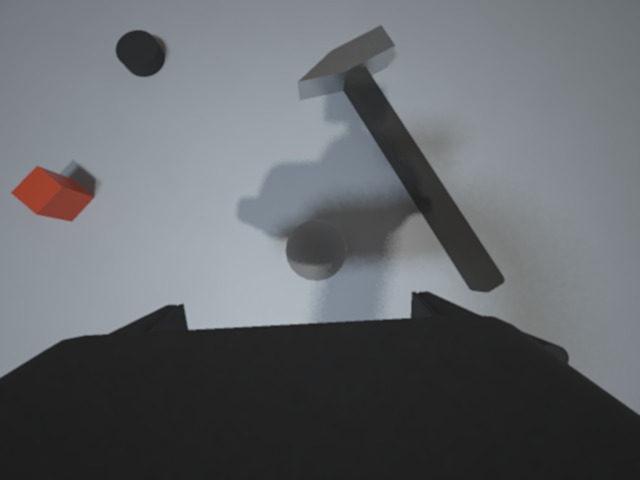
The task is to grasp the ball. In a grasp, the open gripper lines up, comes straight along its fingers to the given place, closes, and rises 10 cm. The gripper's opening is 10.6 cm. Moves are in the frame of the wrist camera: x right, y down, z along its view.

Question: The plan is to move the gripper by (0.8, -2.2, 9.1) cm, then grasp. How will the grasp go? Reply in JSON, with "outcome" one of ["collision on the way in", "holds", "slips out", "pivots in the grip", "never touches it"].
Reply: {"outcome": "holds"}

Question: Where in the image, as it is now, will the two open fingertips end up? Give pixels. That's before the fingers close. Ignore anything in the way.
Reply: (254, 257) and (380, 251)

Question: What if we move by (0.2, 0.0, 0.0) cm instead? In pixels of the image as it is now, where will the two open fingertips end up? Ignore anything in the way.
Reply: (191, 317) and (415, 305)

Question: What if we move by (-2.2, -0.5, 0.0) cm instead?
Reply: (139, 306) and (363, 294)

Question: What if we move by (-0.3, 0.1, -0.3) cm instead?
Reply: (176, 322) and (405, 310)

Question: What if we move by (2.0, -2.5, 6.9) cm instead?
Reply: (263, 255) and (404, 248)

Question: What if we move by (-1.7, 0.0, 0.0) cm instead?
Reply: (150, 317) and (374, 305)

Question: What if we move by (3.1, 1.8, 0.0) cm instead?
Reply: (253, 355) and (476, 342)

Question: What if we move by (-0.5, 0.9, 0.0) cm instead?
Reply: (176, 337) and (400, 325)

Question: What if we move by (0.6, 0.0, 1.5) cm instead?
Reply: (213, 308) and (411, 298)
